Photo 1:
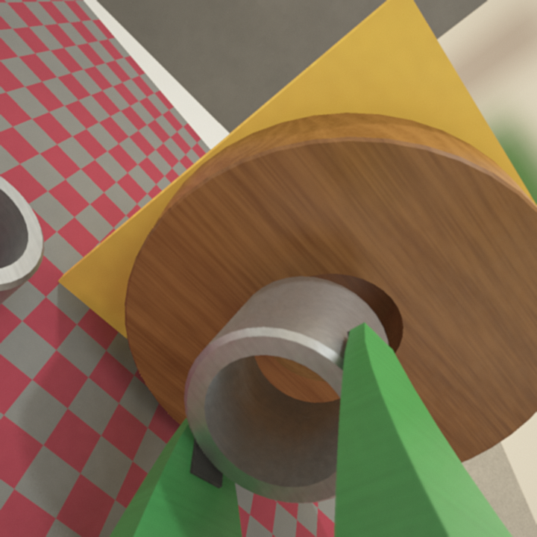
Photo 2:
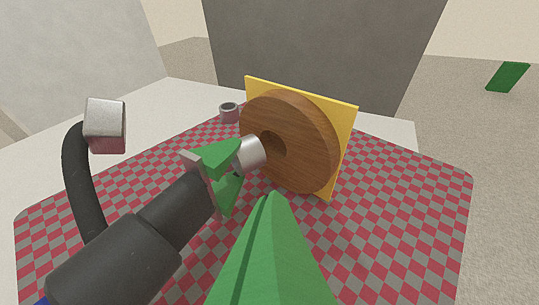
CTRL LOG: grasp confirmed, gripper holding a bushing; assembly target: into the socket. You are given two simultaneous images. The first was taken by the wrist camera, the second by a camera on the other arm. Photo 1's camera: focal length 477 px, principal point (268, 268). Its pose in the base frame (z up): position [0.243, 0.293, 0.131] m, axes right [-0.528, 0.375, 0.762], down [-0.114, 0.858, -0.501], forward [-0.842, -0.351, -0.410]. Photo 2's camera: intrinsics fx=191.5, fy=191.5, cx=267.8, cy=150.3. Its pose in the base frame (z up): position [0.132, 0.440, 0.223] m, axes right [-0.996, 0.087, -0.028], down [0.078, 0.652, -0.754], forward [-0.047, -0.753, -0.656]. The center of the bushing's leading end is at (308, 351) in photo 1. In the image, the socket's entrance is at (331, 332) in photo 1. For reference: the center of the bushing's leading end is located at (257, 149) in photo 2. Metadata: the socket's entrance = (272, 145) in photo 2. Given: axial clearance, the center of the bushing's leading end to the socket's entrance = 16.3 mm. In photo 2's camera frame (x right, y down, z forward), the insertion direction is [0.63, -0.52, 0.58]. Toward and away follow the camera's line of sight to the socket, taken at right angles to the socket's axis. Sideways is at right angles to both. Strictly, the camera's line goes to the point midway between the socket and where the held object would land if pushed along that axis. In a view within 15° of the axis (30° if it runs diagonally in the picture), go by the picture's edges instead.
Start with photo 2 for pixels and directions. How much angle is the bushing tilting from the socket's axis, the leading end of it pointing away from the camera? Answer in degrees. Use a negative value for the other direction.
-12
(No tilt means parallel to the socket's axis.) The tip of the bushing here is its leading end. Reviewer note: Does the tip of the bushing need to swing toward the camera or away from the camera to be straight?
The tip needs to swing 12° away from the camera.
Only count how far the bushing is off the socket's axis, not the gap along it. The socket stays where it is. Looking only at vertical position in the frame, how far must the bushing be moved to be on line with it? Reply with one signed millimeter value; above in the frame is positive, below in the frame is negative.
-7.3 mm
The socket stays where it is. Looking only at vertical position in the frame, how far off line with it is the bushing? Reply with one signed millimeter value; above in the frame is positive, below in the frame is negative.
+7.3 mm
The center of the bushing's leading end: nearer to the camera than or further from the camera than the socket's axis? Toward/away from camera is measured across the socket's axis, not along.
Further
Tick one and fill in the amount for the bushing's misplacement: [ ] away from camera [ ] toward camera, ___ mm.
Away from camera, 6.2 mm
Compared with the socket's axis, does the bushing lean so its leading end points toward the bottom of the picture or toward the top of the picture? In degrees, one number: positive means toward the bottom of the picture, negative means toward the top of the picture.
+14
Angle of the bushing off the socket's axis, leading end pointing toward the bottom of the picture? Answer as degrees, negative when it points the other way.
+14
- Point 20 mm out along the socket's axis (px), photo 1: (332, 383)
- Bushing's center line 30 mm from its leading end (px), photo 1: (275, 422)
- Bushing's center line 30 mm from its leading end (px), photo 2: (233, 160)
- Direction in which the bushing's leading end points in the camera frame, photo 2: [0.84, -0.38, 0.39]
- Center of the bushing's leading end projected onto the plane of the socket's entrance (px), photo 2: (266, 142)
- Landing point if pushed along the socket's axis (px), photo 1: (309, 311)
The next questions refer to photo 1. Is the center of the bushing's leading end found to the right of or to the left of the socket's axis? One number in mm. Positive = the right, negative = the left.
-6.1
